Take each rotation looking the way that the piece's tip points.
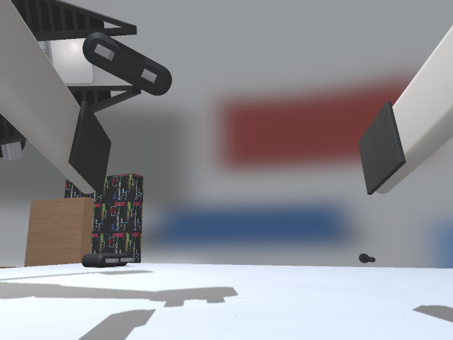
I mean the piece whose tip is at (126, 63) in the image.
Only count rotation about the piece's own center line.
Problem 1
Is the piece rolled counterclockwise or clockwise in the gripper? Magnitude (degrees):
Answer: Counterclockwise, 29°
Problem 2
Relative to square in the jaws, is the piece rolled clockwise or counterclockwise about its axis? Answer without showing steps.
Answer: Counterclockwise
